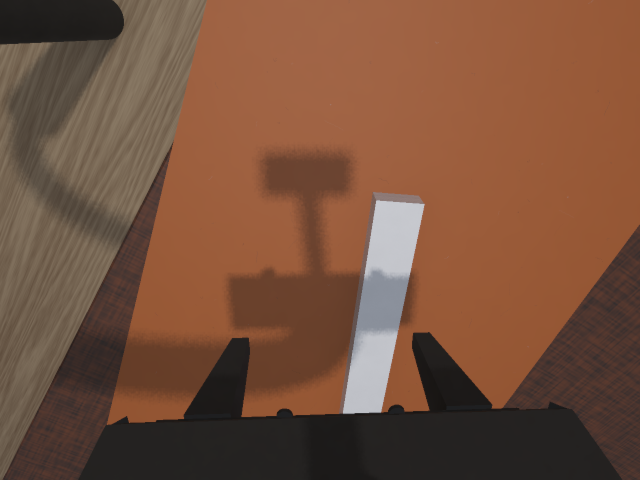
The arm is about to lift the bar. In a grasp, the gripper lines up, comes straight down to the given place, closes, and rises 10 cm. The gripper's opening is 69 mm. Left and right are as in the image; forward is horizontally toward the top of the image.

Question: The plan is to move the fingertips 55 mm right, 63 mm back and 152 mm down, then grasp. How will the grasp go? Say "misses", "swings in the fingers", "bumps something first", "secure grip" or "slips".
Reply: secure grip

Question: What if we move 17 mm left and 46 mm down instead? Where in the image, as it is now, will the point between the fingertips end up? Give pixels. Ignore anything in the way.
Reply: (293, 284)

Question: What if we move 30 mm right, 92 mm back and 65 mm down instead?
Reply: (369, 390)

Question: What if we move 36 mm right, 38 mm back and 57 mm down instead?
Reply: (387, 330)

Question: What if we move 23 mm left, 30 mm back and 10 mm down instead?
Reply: (279, 379)
